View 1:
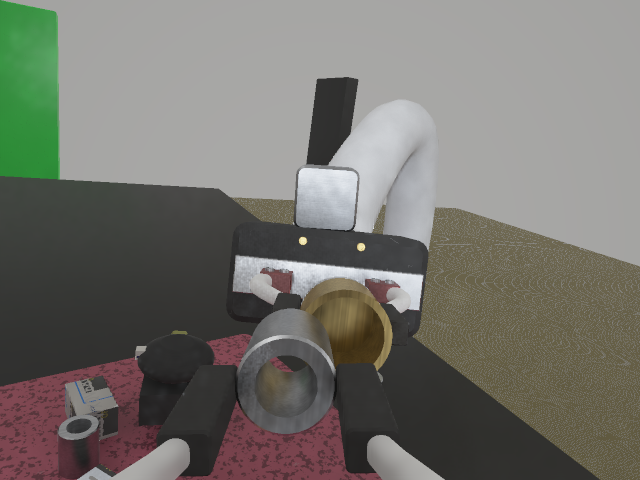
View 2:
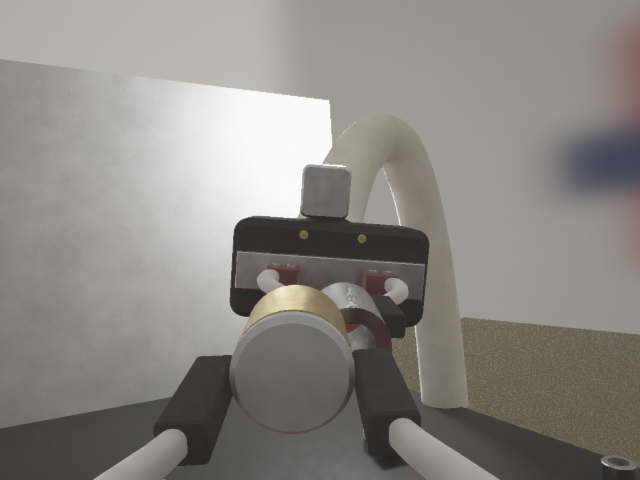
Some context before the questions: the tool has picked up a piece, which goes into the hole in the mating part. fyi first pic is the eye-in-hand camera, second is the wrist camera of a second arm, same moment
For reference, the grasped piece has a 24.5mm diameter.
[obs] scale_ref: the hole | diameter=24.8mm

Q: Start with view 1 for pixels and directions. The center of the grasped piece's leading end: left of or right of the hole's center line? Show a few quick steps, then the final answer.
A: Leading end at (290, 348), hole at (344, 336)
Gap along the axis ≈ 0.3 mm
Pushed straight in, it lands at (290, 347)
Its miss has a component of 54.9 px left
Scale that way ≈ 3.24 px/mm
Offset = 54.9 / 3.24 = 16.9 mm
So: left
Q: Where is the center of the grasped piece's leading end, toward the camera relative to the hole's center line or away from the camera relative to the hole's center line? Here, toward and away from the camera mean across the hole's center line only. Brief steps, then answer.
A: View 1: leading end at (290, 348), hole at (344, 336)
View 2: leading end at (351, 346), hole at (296, 333)
Let g be the gap along the axis, d the offset away from view 1's camera, and s the offset to the right in view 1
s ≈ -16.9 mm
In view 1 it looks -1.3 mm out along the axis: 0.28 g + 0.94 d + 0.2 s = -1.3
In view 2 it looks -2.6 mm out along the axis: 0.34 g - 0.94 d + 0.04 s = -2.6
Solving: g = 0.3 mm, d = 2.1 mm
So: away
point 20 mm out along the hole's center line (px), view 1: (350, 358)
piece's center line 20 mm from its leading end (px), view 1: (287, 370)
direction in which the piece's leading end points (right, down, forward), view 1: [-0.03, -0.05, 1.00]
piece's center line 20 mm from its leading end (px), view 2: (345, 324)
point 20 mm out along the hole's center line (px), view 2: (298, 313)
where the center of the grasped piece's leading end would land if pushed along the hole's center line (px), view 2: (351, 347)
